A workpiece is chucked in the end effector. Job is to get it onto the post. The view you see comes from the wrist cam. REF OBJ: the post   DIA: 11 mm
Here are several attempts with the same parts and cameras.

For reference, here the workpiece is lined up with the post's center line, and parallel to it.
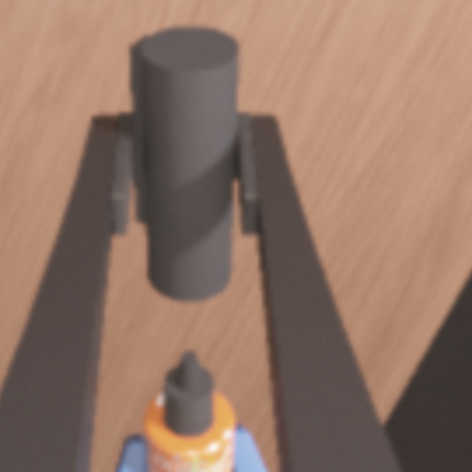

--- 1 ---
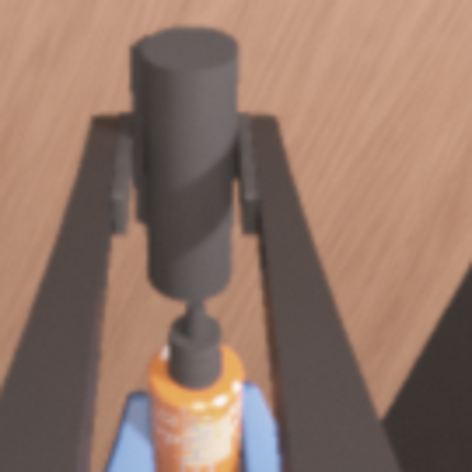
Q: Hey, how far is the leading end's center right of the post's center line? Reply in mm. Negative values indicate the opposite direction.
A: -1
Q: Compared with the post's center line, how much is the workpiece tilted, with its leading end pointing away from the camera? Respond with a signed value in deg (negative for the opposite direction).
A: 0
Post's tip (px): (195, 302)
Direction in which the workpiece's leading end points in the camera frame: [0.00, 0.84, 0.55]

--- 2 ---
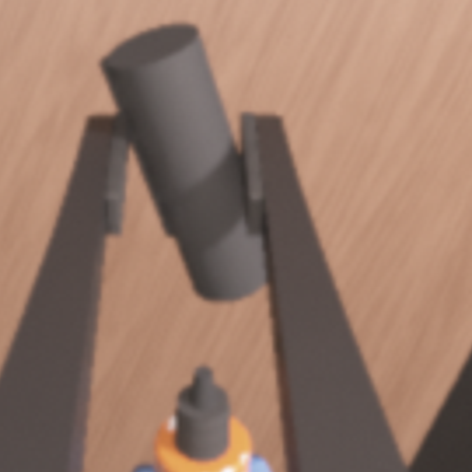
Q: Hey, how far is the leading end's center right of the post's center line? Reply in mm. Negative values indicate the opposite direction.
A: 5
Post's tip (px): (203, 371)
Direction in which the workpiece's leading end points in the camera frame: [0.30, 0.84, 0.45]

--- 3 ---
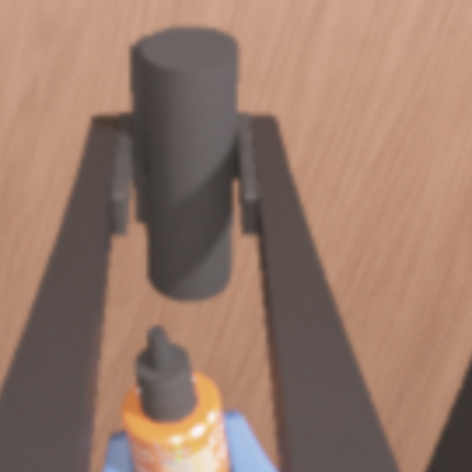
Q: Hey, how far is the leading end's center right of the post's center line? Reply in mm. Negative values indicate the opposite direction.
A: 8
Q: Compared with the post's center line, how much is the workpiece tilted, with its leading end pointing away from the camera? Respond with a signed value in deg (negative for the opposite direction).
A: 4
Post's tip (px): (155, 331)
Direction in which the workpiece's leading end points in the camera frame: [0.00, 0.84, 0.55]
